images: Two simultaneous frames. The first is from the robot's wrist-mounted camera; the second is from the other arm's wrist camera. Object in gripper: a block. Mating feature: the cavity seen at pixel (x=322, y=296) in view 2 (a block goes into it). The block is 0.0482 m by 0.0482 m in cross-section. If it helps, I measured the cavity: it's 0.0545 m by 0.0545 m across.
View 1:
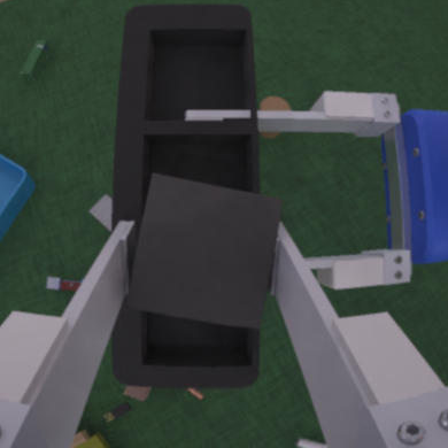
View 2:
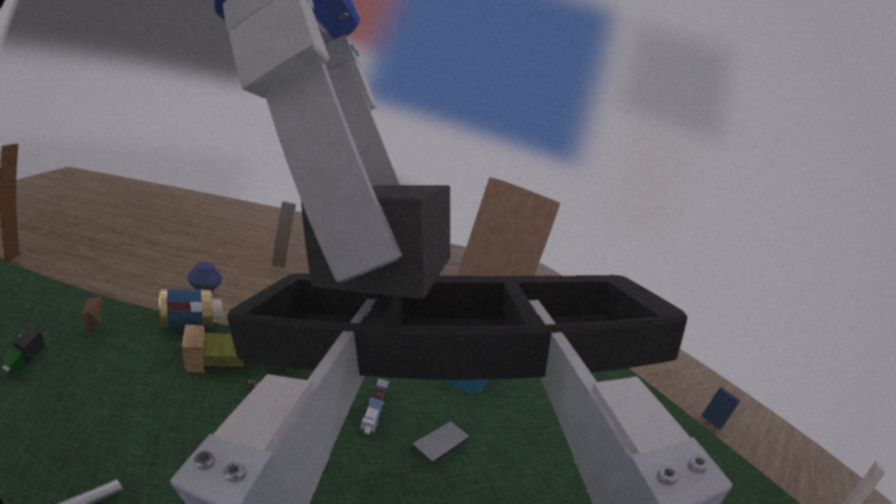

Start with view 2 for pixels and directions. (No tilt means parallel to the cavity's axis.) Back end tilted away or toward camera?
toward

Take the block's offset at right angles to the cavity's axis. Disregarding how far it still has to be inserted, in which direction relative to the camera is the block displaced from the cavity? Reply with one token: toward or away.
toward

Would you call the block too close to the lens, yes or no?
Yes

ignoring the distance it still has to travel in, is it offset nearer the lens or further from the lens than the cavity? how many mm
nearer the lens, 11 mm

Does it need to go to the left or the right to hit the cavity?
left

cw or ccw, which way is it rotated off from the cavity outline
cw

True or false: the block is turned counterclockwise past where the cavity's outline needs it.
False

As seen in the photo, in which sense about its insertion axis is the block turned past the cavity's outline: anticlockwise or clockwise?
clockwise

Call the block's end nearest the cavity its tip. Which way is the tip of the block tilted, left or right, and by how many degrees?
Right, 2.2 degrees

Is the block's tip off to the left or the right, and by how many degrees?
The right, 2.2°

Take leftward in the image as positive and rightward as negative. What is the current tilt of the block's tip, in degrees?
-2.2°

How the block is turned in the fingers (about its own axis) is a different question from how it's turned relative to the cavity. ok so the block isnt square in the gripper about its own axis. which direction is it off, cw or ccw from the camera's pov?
cw
